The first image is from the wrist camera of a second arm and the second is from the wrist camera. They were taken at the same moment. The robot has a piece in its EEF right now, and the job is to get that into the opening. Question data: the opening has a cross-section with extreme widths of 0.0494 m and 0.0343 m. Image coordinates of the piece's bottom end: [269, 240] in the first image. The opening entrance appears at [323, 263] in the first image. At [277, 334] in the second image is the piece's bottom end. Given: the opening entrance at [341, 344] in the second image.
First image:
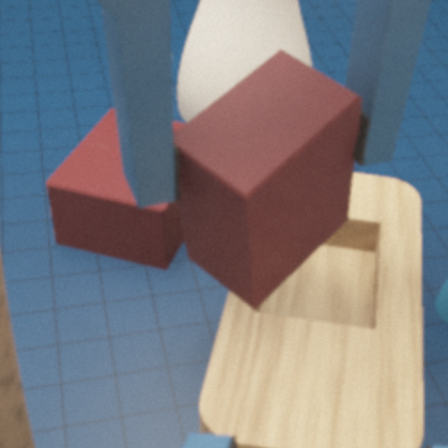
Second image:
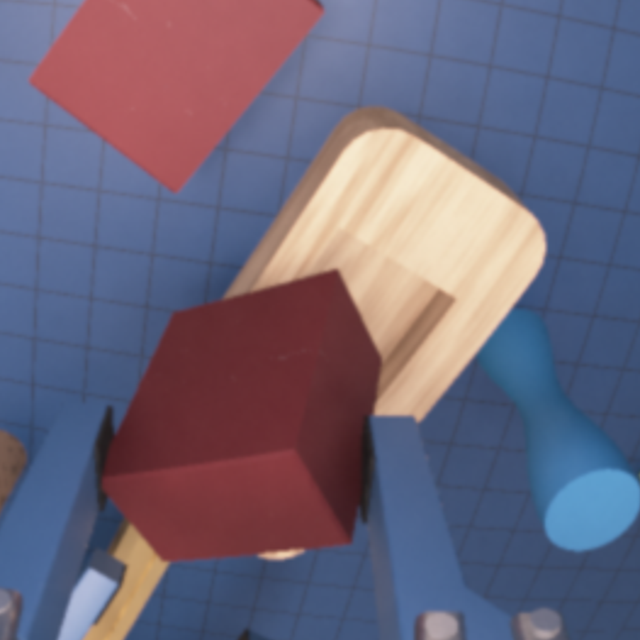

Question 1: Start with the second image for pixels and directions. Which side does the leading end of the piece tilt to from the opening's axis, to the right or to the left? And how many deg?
right, 12°
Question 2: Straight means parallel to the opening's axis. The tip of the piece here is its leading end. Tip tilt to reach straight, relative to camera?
12° away from the camera.
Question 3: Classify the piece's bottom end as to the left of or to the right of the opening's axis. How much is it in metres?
left, 0.015 m
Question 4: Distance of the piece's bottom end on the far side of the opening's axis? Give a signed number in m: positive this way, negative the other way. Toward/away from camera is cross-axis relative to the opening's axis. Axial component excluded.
-0.008
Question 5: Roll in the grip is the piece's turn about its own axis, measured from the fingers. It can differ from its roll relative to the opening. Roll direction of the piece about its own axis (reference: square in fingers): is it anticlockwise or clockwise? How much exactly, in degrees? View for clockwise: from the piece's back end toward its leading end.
anticlockwise, 27°
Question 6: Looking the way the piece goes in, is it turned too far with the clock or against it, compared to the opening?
With it
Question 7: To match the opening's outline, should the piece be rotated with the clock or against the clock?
against
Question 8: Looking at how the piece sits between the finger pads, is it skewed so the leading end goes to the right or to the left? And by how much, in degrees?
right, 10°
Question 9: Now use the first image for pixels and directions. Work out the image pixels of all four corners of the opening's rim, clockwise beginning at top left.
[278, 208], [381, 222], [376, 329], [255, 312]
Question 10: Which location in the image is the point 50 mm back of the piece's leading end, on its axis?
[264, 124]
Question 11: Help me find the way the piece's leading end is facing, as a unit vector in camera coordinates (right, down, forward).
[0.01, 0.54, 0.84]
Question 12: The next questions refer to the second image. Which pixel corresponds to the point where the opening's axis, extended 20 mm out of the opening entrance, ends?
[346, 387]
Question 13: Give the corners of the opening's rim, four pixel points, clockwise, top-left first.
[339, 227], [457, 299], [340, 446], [227, 385]
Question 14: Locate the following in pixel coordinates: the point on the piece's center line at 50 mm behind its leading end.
[223, 504]
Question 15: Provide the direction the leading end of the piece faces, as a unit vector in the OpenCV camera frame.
[0.28, -0.53, 0.80]
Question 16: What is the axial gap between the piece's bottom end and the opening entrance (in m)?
0.008 m
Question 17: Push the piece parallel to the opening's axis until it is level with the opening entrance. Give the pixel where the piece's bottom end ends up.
[277, 318]
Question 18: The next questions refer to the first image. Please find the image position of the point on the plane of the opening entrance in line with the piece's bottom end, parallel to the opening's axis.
[267, 260]
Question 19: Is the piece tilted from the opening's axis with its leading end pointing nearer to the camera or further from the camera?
further
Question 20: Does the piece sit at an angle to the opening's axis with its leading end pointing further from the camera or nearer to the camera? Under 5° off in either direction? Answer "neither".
further
